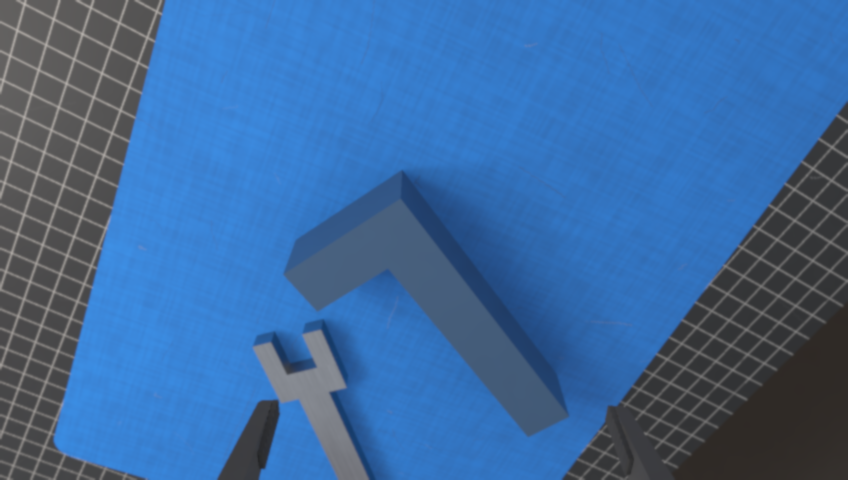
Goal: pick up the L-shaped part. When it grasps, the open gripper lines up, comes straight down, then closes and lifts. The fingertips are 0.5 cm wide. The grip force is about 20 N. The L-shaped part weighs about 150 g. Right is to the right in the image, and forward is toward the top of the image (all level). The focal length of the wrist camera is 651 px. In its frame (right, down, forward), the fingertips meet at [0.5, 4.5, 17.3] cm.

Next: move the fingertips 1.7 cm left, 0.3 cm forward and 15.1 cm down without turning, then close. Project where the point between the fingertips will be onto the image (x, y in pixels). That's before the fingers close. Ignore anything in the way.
[395, 184]

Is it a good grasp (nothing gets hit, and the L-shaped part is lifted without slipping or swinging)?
No

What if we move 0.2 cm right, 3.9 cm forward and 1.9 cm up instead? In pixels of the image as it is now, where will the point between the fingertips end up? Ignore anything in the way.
[458, 331]

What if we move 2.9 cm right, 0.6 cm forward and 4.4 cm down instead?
[527, 299]
